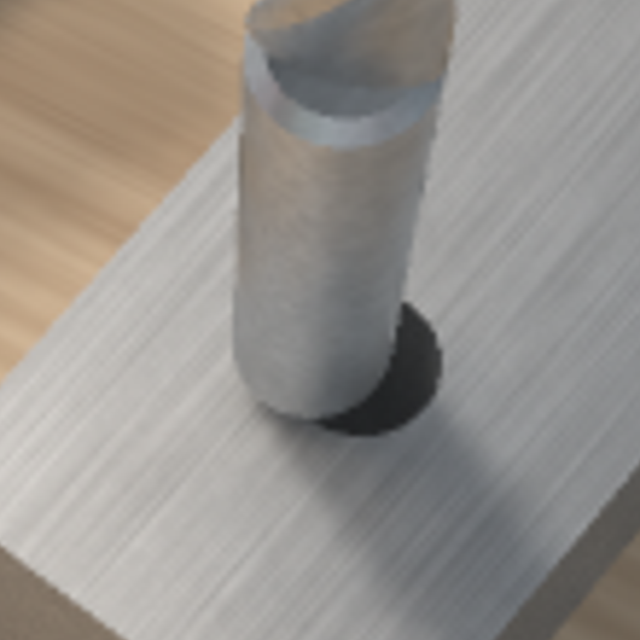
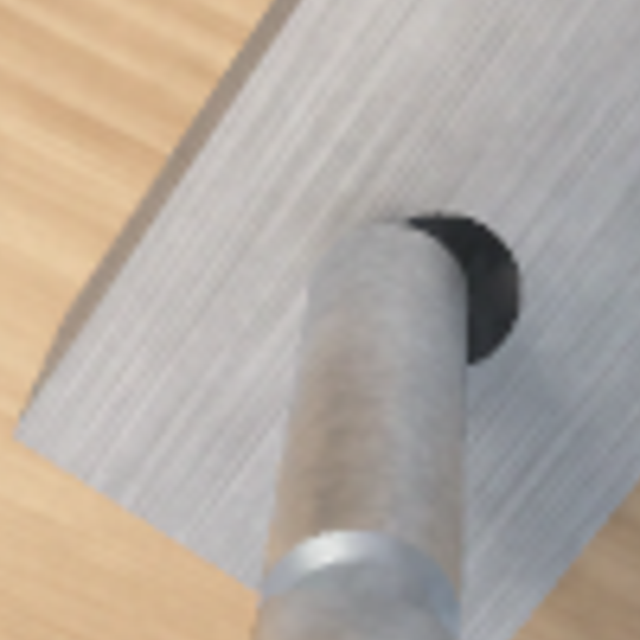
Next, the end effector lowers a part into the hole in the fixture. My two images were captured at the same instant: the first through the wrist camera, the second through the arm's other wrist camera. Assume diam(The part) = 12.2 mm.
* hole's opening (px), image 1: [361, 362]
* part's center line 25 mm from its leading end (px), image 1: [327, 213]
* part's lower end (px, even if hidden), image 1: [311, 347]
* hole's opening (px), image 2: [441, 293]
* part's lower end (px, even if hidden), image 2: [388, 294]

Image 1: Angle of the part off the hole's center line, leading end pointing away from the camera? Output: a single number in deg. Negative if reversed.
6
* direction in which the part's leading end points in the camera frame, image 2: [0.02, -0.56, 0.83]
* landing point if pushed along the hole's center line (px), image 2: [389, 288]
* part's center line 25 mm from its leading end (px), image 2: [375, 444]
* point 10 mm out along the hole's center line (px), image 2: [440, 335]
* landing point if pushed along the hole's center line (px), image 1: [310, 356]
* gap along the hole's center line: 1.5 mm
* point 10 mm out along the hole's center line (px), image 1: [372, 301]

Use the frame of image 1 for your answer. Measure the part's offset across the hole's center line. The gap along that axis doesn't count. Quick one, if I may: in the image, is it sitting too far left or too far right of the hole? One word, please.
left

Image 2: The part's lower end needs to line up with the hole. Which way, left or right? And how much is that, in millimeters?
4.0 mm right

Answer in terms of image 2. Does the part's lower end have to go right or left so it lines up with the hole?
right

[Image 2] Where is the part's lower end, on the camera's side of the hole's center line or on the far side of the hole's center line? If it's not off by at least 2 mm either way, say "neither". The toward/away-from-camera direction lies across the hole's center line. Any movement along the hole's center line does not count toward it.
neither

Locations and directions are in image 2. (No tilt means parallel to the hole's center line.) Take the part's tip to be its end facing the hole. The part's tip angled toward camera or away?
toward
